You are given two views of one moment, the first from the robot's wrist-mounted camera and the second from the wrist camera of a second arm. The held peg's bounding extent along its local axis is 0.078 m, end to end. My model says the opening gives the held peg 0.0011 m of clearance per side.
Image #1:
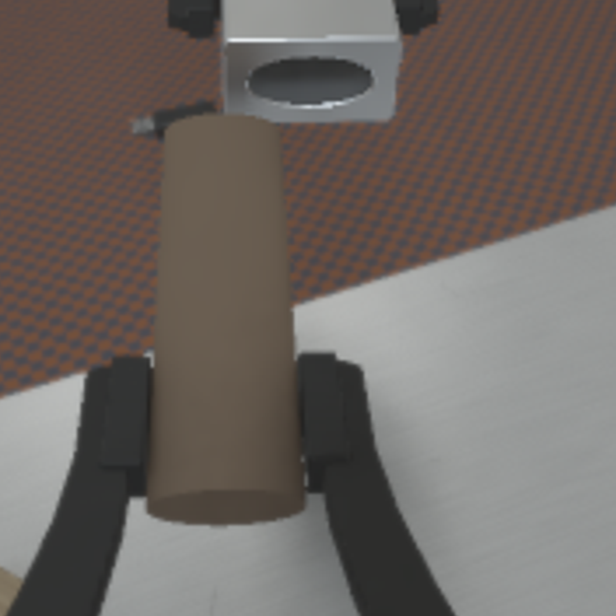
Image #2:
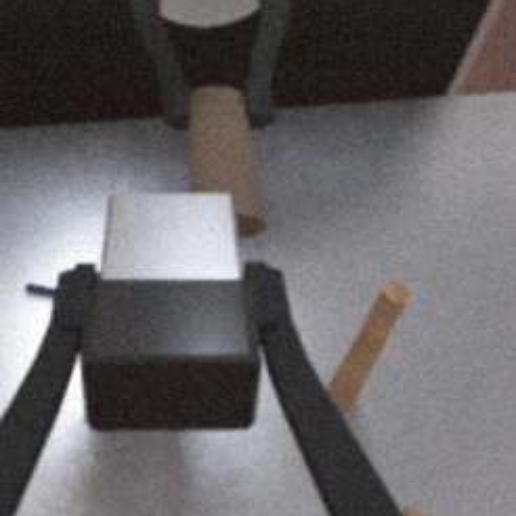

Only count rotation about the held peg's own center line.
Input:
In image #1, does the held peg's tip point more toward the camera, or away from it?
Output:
away
